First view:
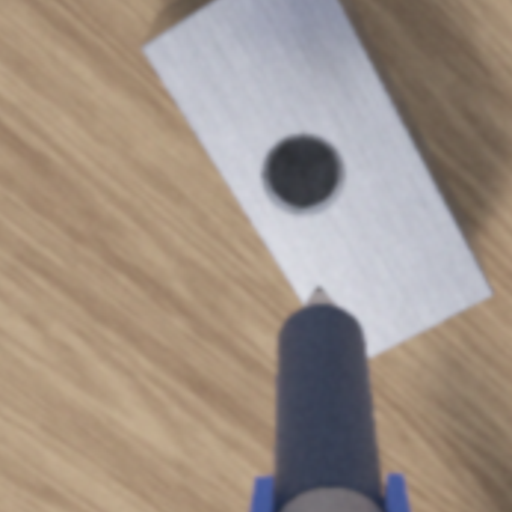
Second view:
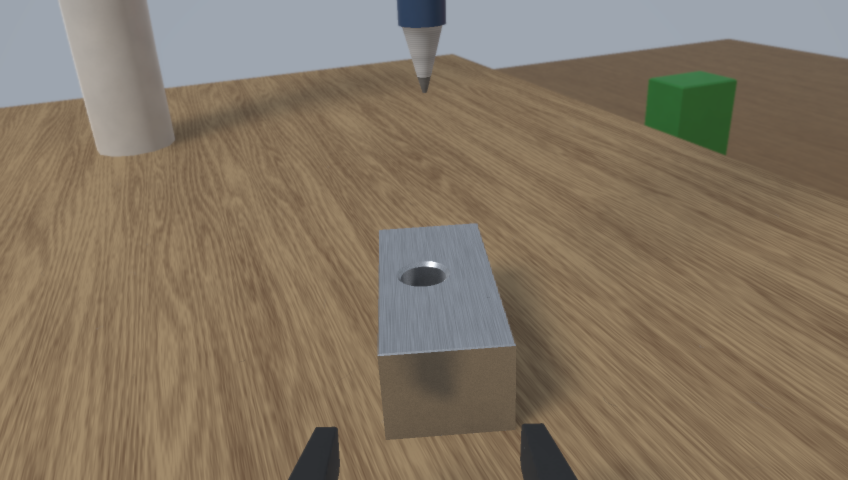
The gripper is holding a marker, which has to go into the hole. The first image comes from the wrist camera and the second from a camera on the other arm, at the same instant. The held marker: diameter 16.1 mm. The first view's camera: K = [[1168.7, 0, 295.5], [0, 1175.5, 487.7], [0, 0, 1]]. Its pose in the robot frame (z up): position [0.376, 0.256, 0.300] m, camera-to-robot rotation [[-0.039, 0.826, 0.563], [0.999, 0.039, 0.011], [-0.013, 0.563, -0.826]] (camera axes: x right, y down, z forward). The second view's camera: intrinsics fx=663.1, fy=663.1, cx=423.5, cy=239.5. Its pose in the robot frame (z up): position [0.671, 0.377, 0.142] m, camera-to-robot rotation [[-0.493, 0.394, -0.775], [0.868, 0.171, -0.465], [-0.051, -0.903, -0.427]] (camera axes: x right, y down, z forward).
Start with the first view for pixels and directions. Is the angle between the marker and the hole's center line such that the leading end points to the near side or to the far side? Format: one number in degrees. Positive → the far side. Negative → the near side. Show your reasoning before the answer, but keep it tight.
If it were straight, the marker would be seen about 25° from end-on
It's seen about 25° from end-on
Its back end leans 25 - 25 = 0°
Answer: 0

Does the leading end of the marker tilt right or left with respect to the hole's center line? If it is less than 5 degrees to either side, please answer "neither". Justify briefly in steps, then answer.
Leading end at (318, 290)
50 mm back along its center line: (325, 423)
If it were straight, that would be at (320, 423)
The difference has a component of 5.1 px right
At about 6.26 px/mm, that's 5.1 / 6.26 = 0.8 mm
Its back end leans asin(0.8 / 50) = 1° that way, so its leading end points left
Answer: neither

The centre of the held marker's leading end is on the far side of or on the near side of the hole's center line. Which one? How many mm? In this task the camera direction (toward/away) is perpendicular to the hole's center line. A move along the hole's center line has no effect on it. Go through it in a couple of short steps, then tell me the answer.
The first view: leading end at (318, 290), hole at (303, 175)
The second view: leading end at (424, 92), hole at (423, 273)
Let g be the gap along the axis, d the offset away from the first view's camera, and s the offset to the right in the first view
s ≈ 3.5 mm
In the first view it looks 21.4 mm out along the axis: 0.33 g + 0.94 d - 0.02 s = 21.4
In the second view it looks 62.7 mm out along the axis: 0.88 g - 0.41 d - 0.23 s = 62.7
Solving: g = 71.2 mm, d = -2.1 mm
Answer: near side, 2.1 mm

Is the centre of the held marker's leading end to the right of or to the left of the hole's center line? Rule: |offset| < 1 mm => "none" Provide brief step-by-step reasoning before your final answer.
Leading end at (318, 290), hole at (303, 175)
Gap along the axis ≈ 71.0 mm
Pushed straight in, it lands at (317, 166)
Its miss has a component of 14.4 px right
Scale that way ≈ 4.07 px/mm
Offset = 14.4 / 4.07 = 3.5 mm
Answer: right
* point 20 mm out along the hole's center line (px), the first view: (302, 205)
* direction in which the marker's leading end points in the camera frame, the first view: [0.00, -0.57, 0.83]
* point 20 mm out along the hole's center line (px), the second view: (420, 227)
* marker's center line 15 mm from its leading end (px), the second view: (423, 48)
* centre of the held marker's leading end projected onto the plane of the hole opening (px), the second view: (433, 272)

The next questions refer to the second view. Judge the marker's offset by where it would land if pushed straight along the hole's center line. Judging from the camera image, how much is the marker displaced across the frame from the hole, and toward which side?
4.2 mm toward the right
